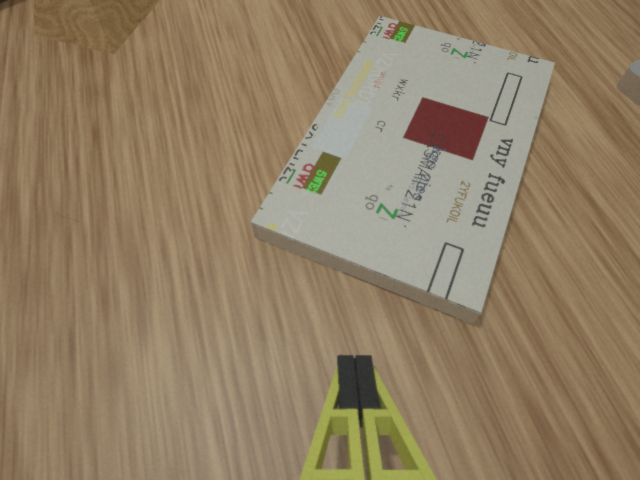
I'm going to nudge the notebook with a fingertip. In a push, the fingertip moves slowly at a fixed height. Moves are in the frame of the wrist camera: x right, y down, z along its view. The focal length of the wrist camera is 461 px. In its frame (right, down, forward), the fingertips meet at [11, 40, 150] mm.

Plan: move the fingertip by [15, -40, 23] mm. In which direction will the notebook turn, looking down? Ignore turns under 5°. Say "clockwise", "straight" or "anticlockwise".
straight

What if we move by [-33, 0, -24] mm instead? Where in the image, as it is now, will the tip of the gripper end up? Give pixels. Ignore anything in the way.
[239, 387]
